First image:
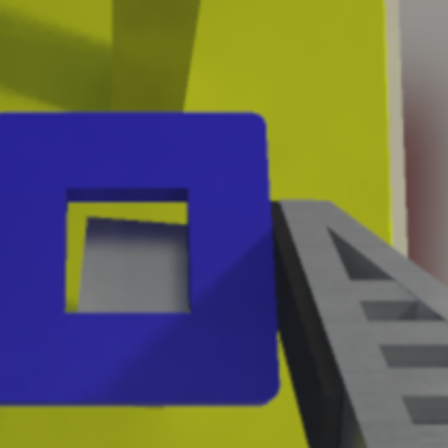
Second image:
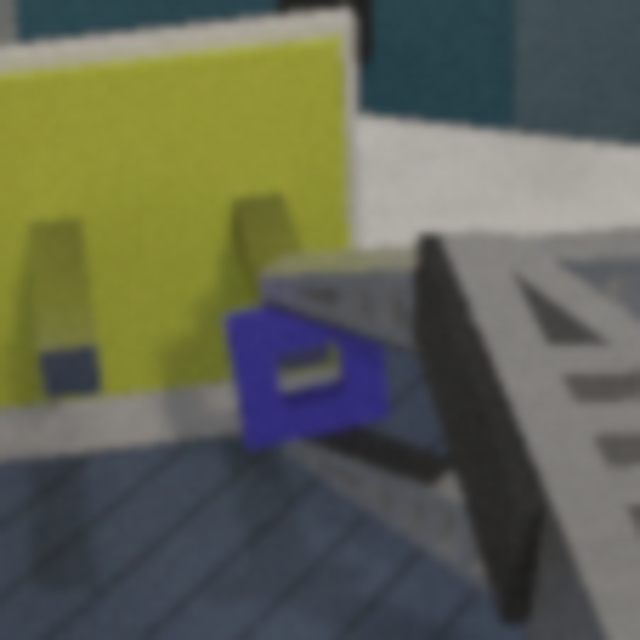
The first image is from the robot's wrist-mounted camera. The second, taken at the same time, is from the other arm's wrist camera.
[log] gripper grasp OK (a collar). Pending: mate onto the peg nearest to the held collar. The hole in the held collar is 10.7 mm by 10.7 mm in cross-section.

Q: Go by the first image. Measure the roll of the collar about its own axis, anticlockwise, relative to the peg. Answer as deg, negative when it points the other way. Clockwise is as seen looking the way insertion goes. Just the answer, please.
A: 4

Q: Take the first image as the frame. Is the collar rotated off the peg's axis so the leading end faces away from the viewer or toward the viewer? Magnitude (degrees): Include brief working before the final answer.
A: Leading end at (127, 261)
10 mm back along its center line: (127, 232)
If it were straight, that would be at (129, 226)
The difference has a component of 6.0 px toward the viewer
At about 12.03 px/mm, that's 6.0 / 12.03 = 0.5 mm
Its back end leans asin(0.5 / 10) = 3° that way, so its leading end points away from the viewer
=> 3° away

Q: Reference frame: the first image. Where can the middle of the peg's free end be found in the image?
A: (135, 272)

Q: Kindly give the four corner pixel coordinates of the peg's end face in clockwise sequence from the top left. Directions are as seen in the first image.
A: (86, 216), (192, 224), (187, 331), (76, 322)

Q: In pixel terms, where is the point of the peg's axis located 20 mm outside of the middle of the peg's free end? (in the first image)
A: (142, 200)

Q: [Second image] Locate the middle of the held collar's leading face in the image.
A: (305, 359)

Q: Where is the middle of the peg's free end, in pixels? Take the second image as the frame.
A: (301, 344)

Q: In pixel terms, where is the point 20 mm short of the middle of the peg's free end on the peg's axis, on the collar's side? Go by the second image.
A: (323, 411)

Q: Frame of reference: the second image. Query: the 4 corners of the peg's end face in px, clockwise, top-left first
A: (270, 323), (329, 315), (330, 364), (273, 372)

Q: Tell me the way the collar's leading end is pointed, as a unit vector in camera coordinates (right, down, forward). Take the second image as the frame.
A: [-0.15, -0.37, 0.92]

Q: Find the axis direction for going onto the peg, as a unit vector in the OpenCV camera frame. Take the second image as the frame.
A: [-0.10, -0.36, 0.93]

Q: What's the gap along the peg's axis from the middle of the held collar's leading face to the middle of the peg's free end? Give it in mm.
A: 3.5 mm

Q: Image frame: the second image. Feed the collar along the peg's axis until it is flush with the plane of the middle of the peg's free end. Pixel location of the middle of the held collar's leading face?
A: (301, 348)

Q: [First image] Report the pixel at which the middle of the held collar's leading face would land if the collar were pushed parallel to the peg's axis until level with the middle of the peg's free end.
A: (126, 271)
